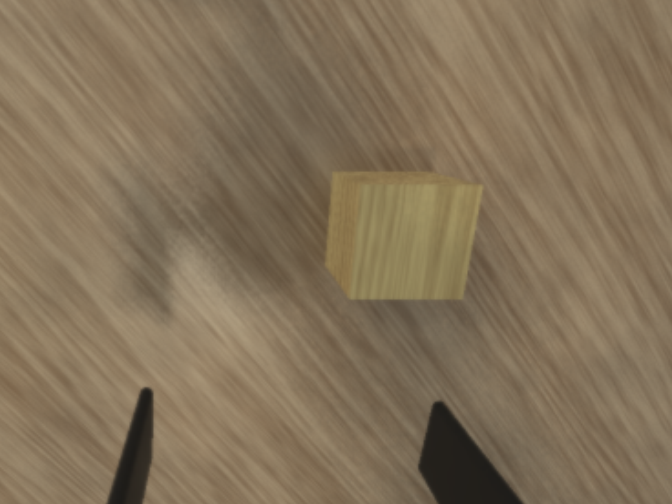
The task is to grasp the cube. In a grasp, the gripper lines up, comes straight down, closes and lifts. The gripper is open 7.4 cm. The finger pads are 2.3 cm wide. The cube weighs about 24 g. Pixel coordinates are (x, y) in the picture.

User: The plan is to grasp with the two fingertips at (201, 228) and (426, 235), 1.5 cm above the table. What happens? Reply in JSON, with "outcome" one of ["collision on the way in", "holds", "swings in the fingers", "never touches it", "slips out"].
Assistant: {"outcome": "collision on the way in"}
